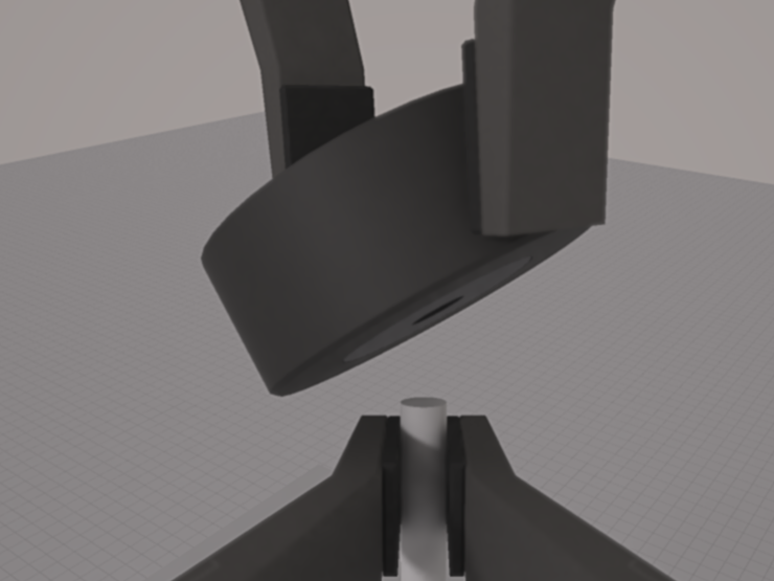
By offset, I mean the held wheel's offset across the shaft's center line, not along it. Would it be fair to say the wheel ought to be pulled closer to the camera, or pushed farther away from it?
pushed

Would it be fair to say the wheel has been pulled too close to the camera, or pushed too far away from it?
pulled

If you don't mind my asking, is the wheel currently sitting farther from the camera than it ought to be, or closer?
closer

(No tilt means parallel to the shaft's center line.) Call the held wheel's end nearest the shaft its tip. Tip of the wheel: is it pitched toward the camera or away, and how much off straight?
Toward, 13°

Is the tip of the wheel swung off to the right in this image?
Yes.

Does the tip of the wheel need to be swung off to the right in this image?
No.

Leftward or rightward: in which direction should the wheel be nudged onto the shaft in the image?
Leftward

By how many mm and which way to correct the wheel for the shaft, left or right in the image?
2.0 mm left

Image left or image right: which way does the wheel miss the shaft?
Image right
